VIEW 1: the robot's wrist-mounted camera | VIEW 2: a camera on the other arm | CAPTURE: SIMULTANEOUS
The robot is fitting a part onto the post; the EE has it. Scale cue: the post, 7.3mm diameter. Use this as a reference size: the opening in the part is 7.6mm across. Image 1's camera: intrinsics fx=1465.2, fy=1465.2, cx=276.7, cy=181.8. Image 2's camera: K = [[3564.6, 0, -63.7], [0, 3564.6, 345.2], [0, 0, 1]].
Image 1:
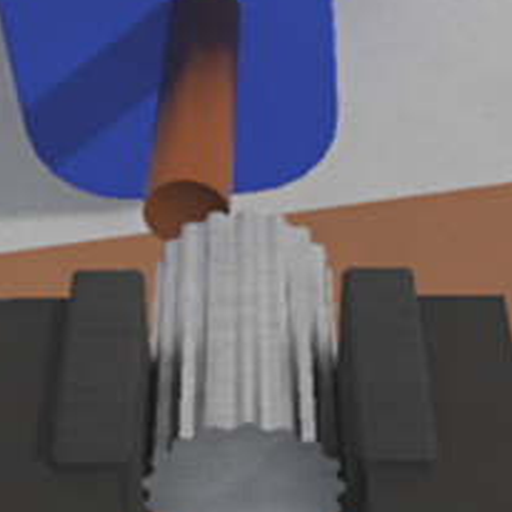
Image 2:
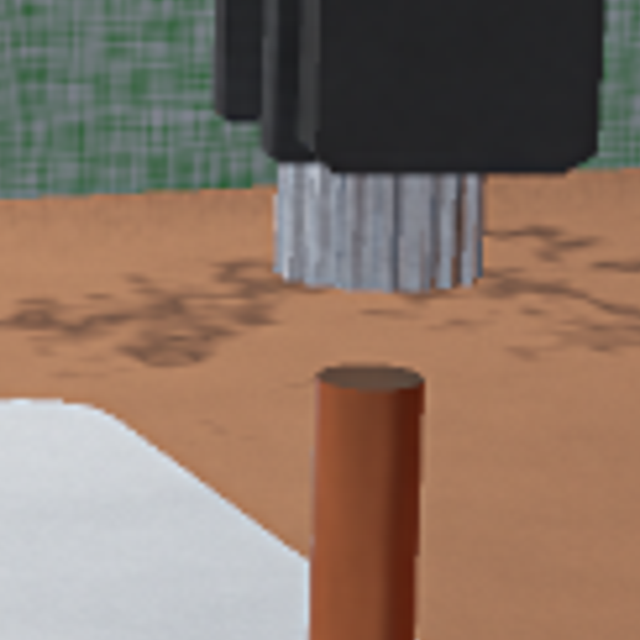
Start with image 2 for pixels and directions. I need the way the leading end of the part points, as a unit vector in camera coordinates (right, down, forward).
[-0.02, 0.98, 0.20]

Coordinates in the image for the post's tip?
[370, 377]

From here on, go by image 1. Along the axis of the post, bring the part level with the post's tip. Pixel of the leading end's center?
[245, 227]

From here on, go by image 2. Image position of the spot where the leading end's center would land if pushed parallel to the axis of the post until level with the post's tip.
[374, 359]

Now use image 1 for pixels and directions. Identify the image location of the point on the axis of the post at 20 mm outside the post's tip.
[169, 391]

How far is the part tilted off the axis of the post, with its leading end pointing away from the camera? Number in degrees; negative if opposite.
-0.8

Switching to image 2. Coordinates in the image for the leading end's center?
[377, 273]

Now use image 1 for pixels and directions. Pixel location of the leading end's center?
[243, 275]

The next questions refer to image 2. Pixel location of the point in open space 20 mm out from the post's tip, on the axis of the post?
[380, 80]

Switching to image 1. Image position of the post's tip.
[186, 214]

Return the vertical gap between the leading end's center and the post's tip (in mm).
6

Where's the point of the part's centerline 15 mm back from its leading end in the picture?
[243, 417]

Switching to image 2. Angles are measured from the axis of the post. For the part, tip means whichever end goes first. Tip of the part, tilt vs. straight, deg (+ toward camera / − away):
2.0°

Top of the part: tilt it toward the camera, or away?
Toward
